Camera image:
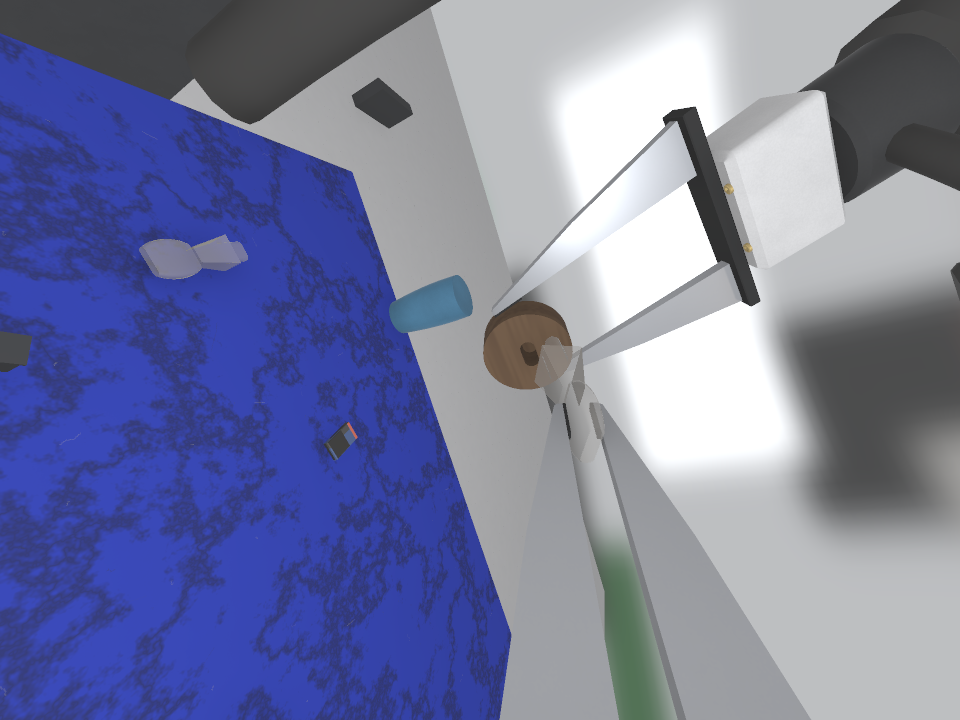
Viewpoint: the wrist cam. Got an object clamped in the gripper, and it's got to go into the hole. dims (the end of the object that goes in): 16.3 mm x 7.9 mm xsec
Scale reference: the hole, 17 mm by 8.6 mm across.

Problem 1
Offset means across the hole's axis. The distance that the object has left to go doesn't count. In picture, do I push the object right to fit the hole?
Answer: No

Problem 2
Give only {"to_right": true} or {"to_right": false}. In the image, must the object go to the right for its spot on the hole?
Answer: {"to_right": false}

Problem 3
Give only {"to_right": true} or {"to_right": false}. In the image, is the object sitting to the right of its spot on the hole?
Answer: {"to_right": true}

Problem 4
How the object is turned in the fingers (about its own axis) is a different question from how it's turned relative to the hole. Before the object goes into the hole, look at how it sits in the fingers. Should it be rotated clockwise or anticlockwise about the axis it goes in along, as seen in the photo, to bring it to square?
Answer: It should be rotated anticlockwise.

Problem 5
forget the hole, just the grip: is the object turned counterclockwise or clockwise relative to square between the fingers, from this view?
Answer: clockwise

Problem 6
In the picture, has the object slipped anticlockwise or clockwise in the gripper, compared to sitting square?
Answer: clockwise

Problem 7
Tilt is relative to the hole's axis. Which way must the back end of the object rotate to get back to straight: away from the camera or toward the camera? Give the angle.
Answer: Toward the camera, 2.4°

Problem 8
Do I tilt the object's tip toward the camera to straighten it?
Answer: No.

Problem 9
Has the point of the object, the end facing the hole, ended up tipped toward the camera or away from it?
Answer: Toward the camera

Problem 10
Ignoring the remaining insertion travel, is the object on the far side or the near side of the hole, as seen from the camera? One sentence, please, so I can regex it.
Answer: It is on the near side.

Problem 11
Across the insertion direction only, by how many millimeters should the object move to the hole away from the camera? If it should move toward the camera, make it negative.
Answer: +5 mm

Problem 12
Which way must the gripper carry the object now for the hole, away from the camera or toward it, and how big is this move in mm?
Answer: Away from the camera, 5 mm.

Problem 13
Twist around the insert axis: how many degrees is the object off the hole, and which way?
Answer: 25.7°, clockwise

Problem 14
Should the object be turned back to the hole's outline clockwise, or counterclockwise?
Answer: counterclockwise

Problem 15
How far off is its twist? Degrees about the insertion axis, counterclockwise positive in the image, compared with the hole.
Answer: -25.7

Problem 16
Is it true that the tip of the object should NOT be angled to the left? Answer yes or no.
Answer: yes

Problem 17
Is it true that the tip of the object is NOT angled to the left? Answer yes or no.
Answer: no

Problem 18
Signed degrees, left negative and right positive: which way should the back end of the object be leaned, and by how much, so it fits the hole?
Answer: -5.8°
